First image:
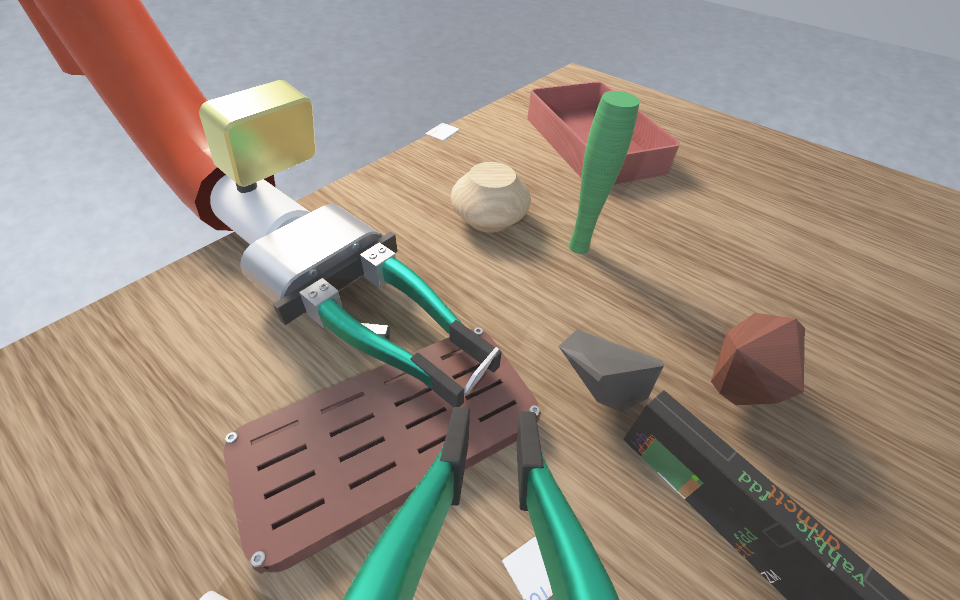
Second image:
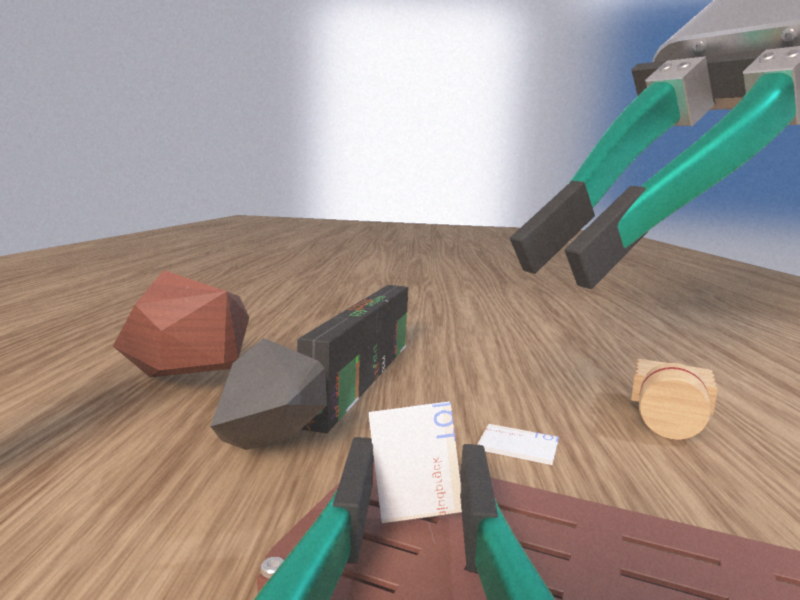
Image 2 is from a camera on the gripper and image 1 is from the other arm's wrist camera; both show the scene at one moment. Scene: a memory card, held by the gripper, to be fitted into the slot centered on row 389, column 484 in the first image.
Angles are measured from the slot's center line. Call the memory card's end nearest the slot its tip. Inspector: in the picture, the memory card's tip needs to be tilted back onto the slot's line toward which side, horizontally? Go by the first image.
Right
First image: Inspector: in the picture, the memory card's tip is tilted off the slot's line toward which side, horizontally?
Left
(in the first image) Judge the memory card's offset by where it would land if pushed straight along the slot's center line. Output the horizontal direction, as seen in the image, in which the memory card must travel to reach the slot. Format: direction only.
right
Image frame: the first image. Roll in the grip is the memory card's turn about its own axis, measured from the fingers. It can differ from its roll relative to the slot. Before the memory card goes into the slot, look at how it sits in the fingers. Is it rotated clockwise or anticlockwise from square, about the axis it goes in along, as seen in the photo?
It's rotated anticlockwise from square.
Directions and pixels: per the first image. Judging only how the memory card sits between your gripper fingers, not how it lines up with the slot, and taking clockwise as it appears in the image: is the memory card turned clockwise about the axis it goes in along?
No
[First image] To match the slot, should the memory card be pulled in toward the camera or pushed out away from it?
Pushed out
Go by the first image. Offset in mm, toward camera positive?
2.2 mm
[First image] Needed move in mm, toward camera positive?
-2.2 mm
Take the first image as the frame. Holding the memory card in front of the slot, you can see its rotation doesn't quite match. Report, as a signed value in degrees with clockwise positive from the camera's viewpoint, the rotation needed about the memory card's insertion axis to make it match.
+26.2 degrees
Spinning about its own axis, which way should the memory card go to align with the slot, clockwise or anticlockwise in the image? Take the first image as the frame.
It should go clockwise.
